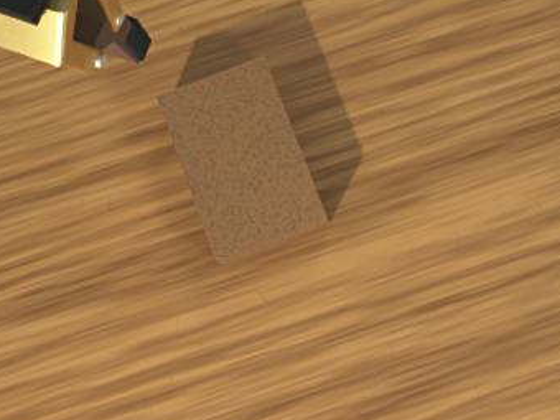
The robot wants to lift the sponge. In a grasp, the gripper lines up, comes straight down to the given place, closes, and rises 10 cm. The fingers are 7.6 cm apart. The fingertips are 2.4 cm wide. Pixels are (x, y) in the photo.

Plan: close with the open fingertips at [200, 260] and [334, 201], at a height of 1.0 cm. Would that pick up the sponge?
Yes
